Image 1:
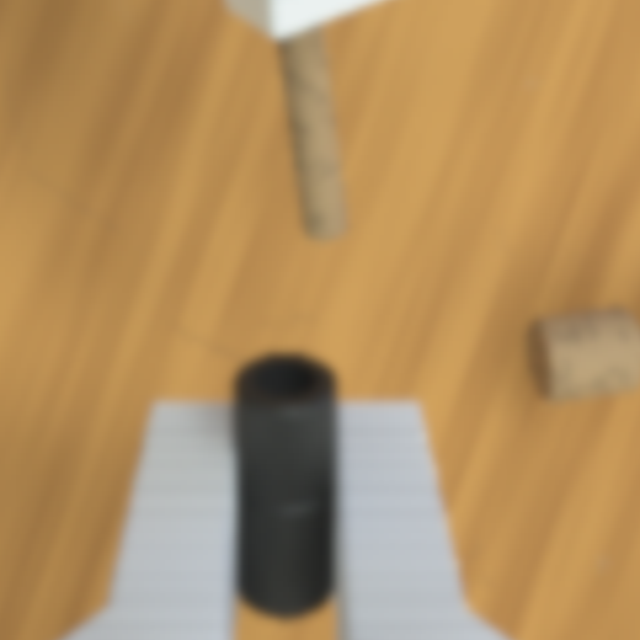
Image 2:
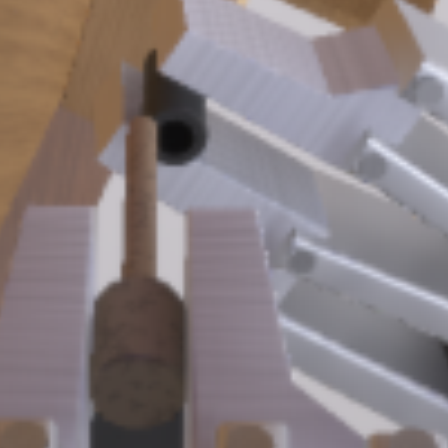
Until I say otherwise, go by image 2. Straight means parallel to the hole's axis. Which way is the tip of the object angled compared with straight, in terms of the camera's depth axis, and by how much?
Toward the camera, 8°
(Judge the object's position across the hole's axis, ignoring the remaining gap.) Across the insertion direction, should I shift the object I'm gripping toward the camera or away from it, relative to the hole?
I should shift it away from the camera.
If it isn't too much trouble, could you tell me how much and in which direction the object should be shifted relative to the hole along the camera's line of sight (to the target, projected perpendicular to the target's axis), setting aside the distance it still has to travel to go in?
8 mm away from the camera
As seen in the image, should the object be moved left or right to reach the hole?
Right
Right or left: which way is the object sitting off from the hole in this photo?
left
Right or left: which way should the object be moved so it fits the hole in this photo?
right
